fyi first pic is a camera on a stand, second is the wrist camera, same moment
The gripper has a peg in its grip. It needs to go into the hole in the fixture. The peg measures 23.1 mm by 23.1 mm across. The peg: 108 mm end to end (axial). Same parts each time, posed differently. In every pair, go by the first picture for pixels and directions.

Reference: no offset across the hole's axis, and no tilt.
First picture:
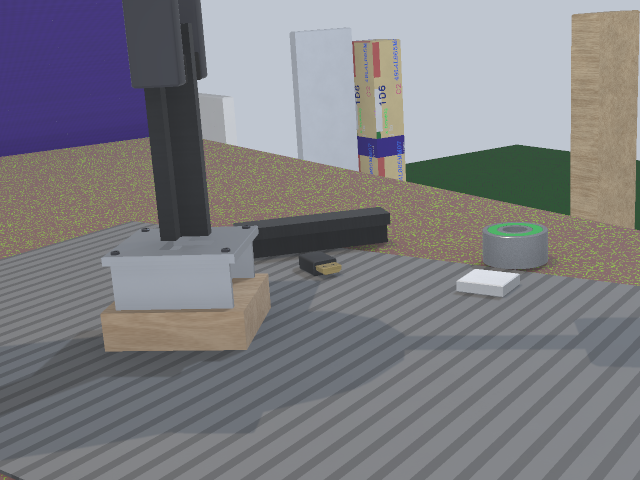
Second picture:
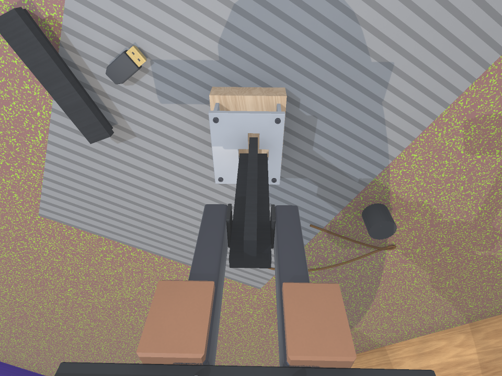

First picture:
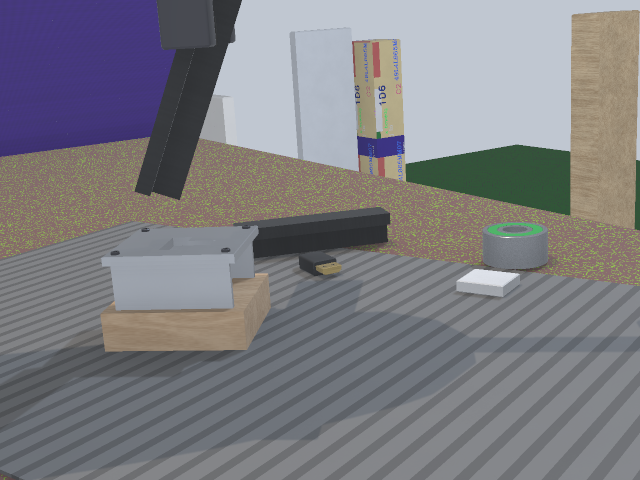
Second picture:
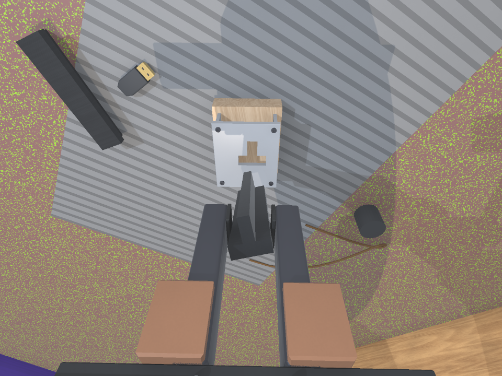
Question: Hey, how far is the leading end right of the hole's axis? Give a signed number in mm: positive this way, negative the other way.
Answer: -13.0

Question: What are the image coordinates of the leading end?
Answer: (158, 191)

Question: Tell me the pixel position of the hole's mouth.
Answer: (189, 243)

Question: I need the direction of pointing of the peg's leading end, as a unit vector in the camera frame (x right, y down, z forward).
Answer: [-0.33, 0.90, 0.29]

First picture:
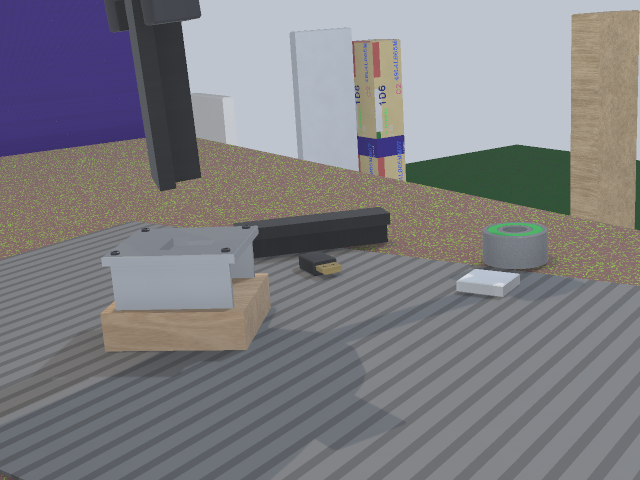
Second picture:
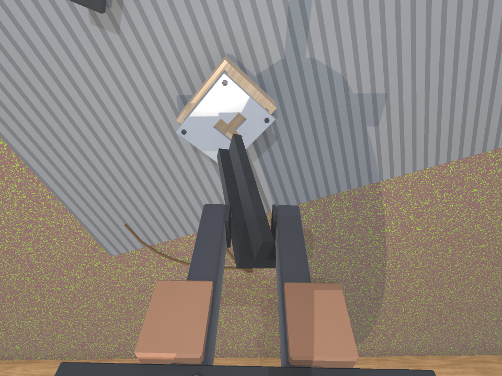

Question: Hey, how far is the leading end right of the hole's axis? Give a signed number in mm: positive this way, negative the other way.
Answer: -2.5

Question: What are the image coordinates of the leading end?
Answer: (178, 179)

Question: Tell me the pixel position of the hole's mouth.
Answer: (189, 243)

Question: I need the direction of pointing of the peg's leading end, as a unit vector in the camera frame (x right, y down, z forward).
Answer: [0.06, 0.90, 0.42]

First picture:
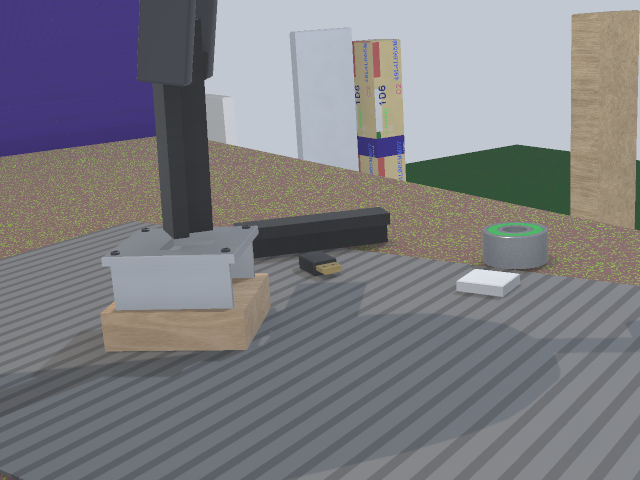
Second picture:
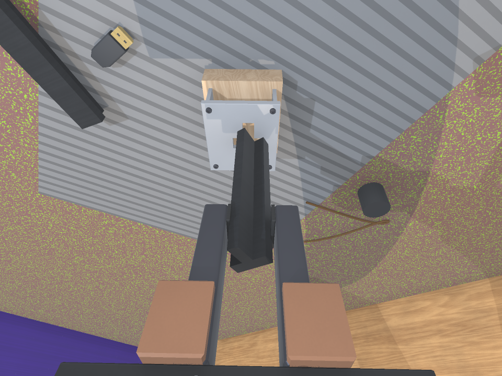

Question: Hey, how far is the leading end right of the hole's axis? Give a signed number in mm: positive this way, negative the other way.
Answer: +0.9

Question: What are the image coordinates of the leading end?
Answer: (190, 231)

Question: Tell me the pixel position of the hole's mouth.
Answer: (189, 243)

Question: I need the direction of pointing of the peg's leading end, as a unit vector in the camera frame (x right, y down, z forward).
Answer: [0.03, 0.97, 0.25]
